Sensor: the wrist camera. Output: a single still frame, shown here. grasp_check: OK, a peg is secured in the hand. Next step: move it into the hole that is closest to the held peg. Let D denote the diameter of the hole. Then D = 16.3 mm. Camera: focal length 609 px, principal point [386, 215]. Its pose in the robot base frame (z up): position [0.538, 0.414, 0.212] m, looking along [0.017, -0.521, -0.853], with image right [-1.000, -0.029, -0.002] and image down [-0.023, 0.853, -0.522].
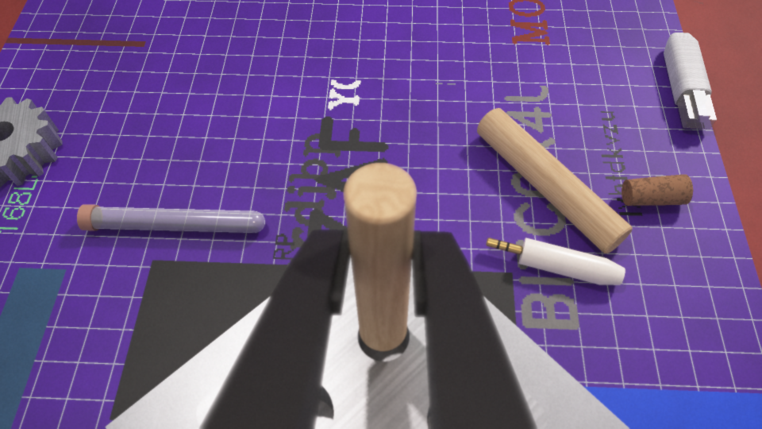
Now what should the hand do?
It's lined up and straight, so push it straight in.
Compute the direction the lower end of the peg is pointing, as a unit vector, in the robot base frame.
[0.00, 0.00, -1.00]
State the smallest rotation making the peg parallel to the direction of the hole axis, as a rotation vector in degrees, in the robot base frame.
[0, 0, 0]
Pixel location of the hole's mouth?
[383, 335]
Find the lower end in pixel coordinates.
[383, 328]
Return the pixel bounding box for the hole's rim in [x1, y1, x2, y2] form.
[357, 311, 409, 361]
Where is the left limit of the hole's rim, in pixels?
[357, 336]
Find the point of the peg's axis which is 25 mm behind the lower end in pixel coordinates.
[382, 294]
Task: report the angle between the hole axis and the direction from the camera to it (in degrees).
20.3
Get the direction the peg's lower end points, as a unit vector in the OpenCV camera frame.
[0.00, 0.52, 0.85]
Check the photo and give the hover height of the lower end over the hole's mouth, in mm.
6.1
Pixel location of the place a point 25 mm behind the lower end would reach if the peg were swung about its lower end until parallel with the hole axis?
[382, 294]
